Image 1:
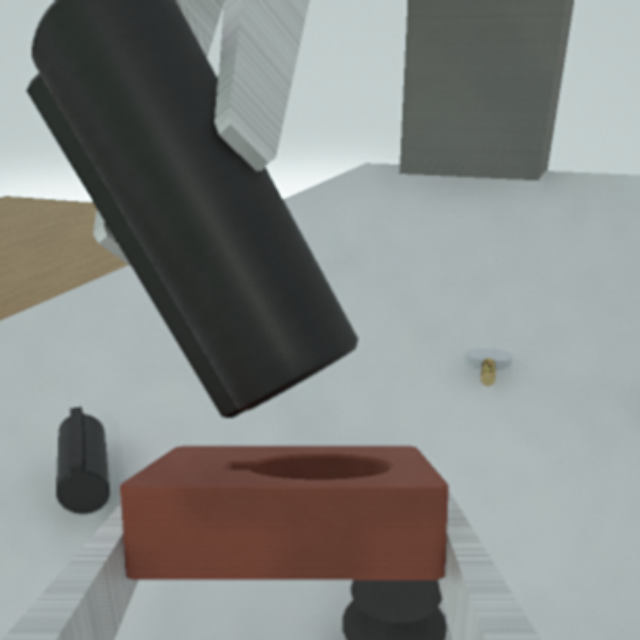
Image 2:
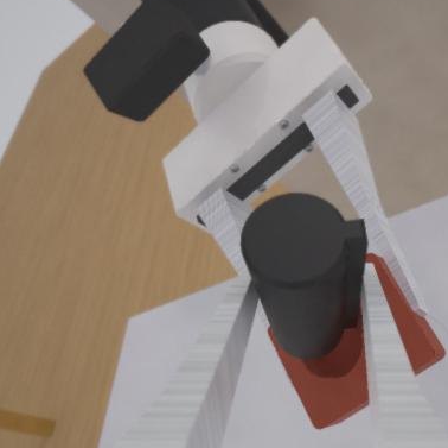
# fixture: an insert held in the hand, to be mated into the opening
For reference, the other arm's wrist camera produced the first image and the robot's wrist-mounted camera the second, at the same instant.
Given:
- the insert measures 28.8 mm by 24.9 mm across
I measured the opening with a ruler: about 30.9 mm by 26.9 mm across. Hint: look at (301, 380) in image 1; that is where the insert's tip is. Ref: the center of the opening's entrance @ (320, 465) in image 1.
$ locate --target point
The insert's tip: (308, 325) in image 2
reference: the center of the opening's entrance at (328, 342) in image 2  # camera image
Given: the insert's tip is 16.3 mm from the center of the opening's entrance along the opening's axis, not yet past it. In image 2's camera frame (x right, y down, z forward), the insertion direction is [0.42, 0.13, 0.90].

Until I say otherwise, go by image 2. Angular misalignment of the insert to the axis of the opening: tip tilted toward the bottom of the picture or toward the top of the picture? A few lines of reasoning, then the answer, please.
Tip at (308, 325)
50 mm back along its center line: (299, 264)
If it were straight, that would be at (215, 316)
The difference has a component of 56.2 px toward the top of the picture
At about 3.92 px/mm, that's 56.2 / 3.92 = 14.3 mm
Its rear end leans asin(14.3 / 50) = 17° that way, so its tip points toward the bottom of the picture
So: down
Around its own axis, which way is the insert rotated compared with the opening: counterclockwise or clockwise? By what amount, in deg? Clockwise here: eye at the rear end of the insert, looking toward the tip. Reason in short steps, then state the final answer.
Across its tip, its midline runs from (271, 330) to (346, 320)
Matched to the opening, that would run from (274, 342) to (342, 308)
So it's rolled about 20° clockwise
So: clockwise, 20°
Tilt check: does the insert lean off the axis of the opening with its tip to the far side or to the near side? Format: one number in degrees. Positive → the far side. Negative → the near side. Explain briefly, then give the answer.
Tip at (308, 325)
50 mm back along its center line: (299, 264)
If it were straight, that would be at (215, 316)
The difference has a component of 64.9 px to the near side
At about 3.26 px/mm, that's 64.9 / 3.26 = 19.9 mm
Its rear end leans asin(19.9 / 50) = 23° that way, so its tip points to the far side
So: +23
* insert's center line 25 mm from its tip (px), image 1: (228, 251)
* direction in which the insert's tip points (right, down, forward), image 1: [0.49, 0.85, 0.19]
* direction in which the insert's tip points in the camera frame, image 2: [-0.01, 0.39, 0.92]
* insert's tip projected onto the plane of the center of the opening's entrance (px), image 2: (329, 327)
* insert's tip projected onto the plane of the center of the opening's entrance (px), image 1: (302, 469)
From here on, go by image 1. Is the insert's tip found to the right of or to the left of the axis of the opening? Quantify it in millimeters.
left, 3.4 mm
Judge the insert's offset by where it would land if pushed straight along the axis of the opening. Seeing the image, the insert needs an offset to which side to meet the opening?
The right
